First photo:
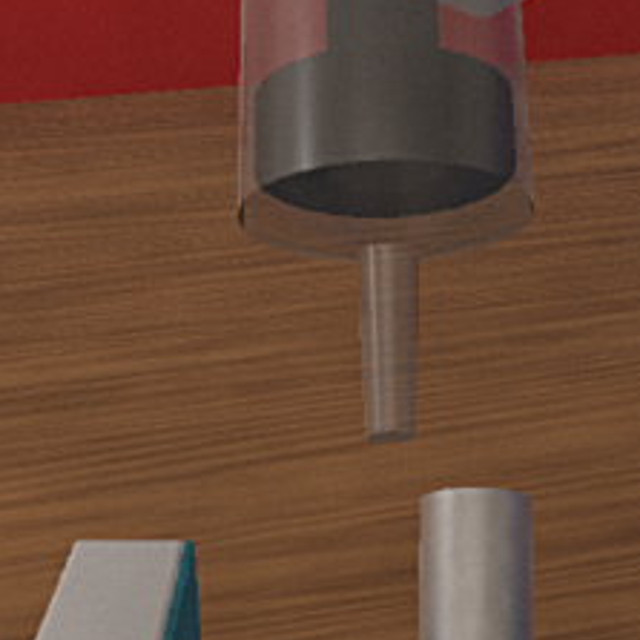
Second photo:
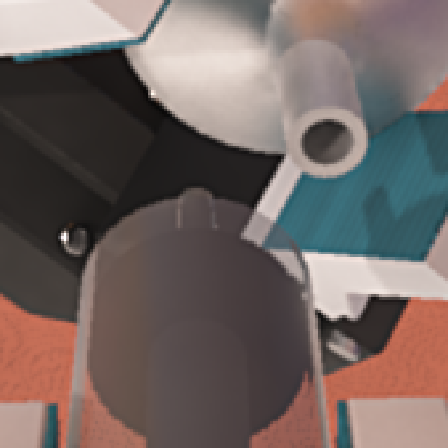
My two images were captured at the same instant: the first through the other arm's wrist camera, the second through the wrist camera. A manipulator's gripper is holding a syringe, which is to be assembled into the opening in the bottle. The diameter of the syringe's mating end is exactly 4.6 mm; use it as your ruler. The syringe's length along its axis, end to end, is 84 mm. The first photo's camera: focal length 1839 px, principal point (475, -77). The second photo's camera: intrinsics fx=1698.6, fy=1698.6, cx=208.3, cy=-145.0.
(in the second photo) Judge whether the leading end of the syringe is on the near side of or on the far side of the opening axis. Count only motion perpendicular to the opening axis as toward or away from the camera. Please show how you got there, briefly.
The second photo: tip at (196, 202), opening at (327, 142)
The first photo: tip at (391, 437), opening at (475, 500)
Let g be the gap along the axis, d the offset away from the second photo's camera, and s the offset to the right in the second photo
s ≈ -14.5 mm
In the second photo it looks 3.5 mm out along the axis: 0.54 g + 0.84 d + 0.06 s = 3.5
In the first photo it looks 4.3 mm out along the axis: 0.98 g + 0.13 d - 0.16 s = 4.3
Solving: g = 1.5 mm, d = 4.3 mm
Answer: Far side
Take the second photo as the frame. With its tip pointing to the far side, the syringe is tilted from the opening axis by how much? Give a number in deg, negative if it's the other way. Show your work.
If it were straight, the syringe would be seen about 34° from end-on
It's seen about 32° from end-on
Its tail end leans 34 - 32 = 2° to the near side, so its tip points to the far side
Answer: 2
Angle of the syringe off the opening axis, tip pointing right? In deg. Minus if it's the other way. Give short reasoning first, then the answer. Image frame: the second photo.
Tip at (196, 202)
30 mm back along its center line: (197, 387)
If it were straight, that would be at (208, 395)
The difference has a component of 9.9 px left
At about 11.23 px/mm, that's 9.9 / 11.23 = 0.9 mm
Its tail end leans asin(0.9 / 30) = 2° that way, so its tip points right
Answer: 2
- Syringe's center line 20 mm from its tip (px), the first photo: (385, 173)
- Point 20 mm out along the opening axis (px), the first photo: (475, 252)
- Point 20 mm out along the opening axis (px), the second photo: (350, 256)
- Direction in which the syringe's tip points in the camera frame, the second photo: [-0.01, -0.36, 0.93]
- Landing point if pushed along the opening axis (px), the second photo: (195, 195)
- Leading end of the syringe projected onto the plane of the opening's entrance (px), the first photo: (390, 457)
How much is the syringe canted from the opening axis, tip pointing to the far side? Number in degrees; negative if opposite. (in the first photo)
0
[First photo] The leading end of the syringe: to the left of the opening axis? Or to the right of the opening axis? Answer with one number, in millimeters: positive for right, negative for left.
-6.3
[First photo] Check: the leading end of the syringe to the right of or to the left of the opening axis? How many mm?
Left, 6.3 mm
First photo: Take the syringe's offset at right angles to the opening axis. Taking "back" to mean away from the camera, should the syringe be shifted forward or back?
back
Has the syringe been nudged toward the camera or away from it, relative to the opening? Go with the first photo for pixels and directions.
Toward it
